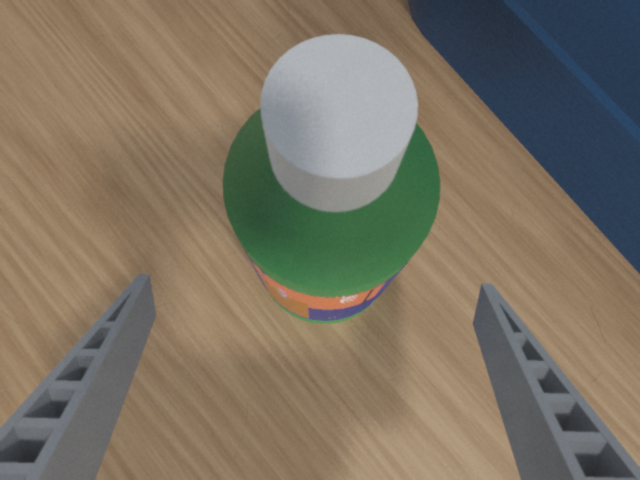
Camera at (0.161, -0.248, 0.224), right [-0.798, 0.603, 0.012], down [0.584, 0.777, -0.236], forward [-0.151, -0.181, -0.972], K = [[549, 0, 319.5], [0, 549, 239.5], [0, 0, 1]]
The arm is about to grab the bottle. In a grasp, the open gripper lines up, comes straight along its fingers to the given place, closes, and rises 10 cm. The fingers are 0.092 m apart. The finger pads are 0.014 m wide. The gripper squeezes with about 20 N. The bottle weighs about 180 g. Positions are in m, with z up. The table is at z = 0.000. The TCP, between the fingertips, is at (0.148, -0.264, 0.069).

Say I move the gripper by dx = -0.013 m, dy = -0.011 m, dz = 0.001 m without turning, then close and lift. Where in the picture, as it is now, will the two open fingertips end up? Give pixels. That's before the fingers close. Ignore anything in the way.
(167, 236) and (486, 244)

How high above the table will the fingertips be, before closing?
0.070 m

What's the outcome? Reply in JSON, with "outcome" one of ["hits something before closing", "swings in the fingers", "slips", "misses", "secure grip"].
{"outcome": "secure grip"}

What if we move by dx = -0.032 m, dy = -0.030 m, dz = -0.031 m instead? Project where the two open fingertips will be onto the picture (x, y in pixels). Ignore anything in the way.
(208, 186) and (466, 193)

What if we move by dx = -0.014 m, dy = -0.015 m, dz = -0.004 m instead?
(168, 227) and (474, 236)
